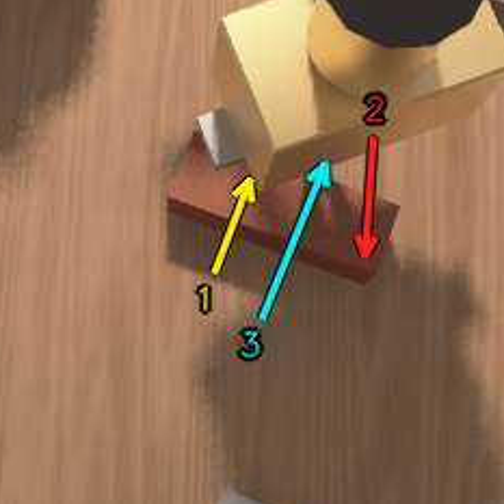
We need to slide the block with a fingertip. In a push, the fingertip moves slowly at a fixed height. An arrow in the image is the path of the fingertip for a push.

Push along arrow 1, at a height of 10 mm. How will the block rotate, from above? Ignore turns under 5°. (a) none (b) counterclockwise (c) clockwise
c
